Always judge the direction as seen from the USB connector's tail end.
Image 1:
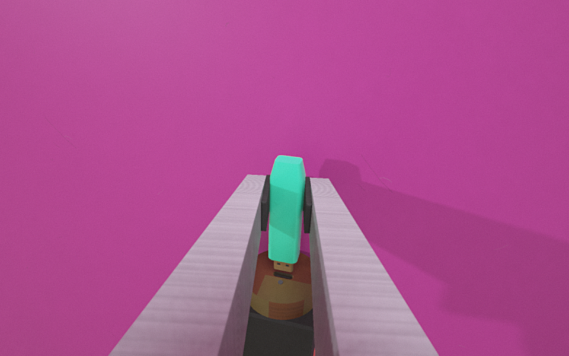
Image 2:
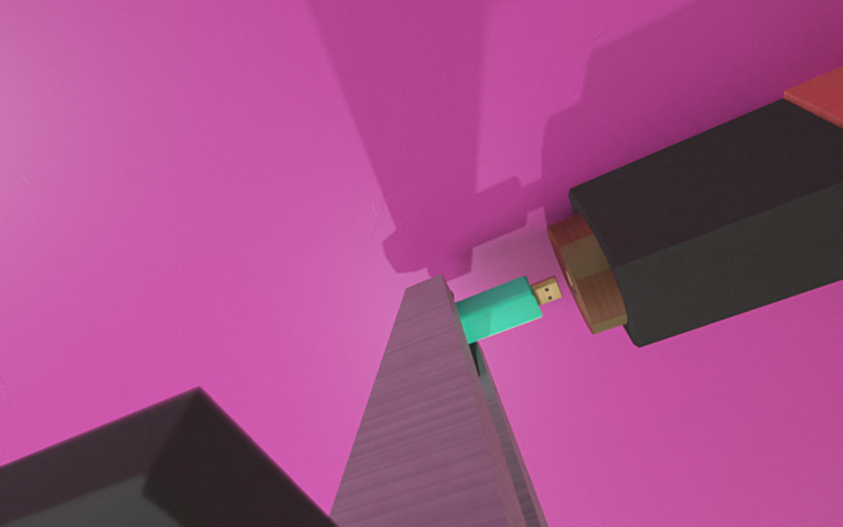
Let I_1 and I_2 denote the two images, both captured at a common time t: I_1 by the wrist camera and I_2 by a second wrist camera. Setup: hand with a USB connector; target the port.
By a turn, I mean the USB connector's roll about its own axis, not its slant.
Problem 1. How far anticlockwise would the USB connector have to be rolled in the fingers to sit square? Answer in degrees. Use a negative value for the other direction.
12
